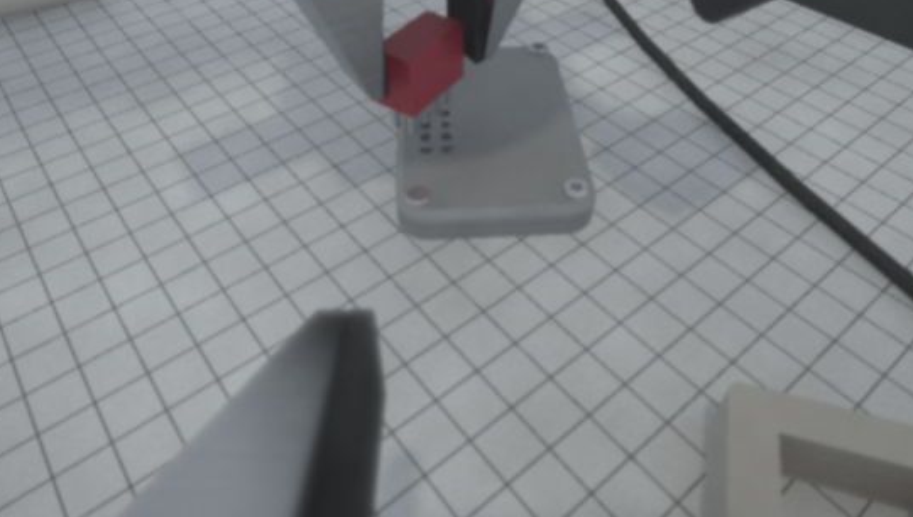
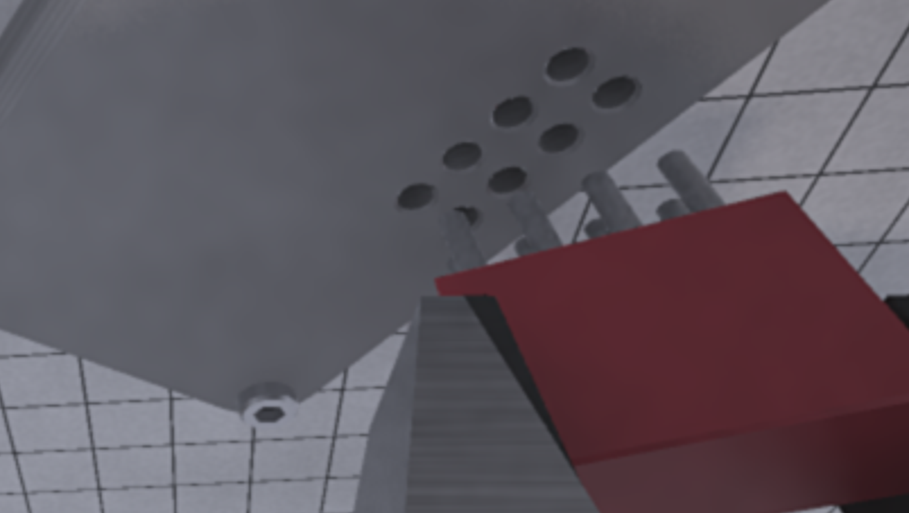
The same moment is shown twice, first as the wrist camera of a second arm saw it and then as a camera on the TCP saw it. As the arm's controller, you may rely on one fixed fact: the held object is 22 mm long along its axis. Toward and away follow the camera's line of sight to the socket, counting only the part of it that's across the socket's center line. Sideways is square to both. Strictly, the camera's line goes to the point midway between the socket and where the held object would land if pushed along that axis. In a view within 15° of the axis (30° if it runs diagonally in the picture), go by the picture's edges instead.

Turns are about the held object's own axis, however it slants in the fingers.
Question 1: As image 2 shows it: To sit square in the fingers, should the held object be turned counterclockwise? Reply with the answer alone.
No
